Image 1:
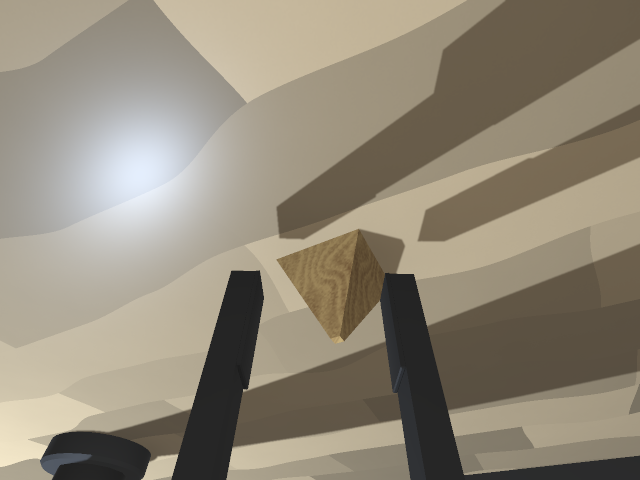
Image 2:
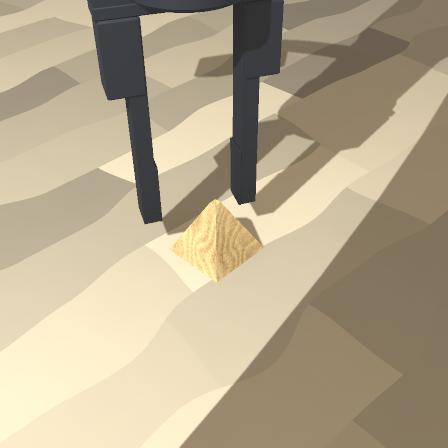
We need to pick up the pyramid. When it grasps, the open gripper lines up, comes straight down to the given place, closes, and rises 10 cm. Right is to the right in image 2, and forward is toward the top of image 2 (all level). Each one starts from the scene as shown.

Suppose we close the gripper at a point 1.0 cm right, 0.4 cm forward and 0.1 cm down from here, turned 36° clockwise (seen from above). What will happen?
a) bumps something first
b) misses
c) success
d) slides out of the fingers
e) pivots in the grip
d

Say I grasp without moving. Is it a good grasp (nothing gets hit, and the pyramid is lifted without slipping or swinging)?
No
